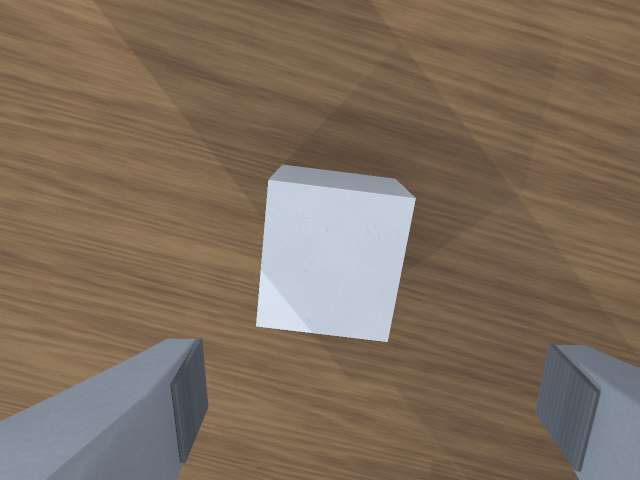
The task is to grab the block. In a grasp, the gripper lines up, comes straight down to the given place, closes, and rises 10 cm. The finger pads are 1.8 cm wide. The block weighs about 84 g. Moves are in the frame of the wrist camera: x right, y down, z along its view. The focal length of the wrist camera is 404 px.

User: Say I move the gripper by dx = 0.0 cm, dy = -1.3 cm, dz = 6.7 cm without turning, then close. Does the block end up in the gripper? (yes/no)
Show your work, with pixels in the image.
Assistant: Open fingertips: (255, 280) and (444, 282)
Their height above the table: 2.1 cm
Way in: clear.
The fingers overlap it by 1.9 cm from their tips.
Width at the pads: 4.5 cm
Once gripped, the pads press on it head-on.
Weight: about 84 g
Center of mass: (331, 246), 1.4 cm horizontally from the middle of where it's gripped
The pads can hold that.
Answer: yes

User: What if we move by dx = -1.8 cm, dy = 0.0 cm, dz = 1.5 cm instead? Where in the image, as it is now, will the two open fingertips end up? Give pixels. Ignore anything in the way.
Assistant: (152, 353) and (436, 358)

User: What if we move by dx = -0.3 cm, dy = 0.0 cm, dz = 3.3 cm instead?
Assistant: (225, 338) and (468, 341)

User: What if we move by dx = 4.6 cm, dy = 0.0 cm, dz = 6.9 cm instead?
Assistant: (375, 314) and (562, 317)
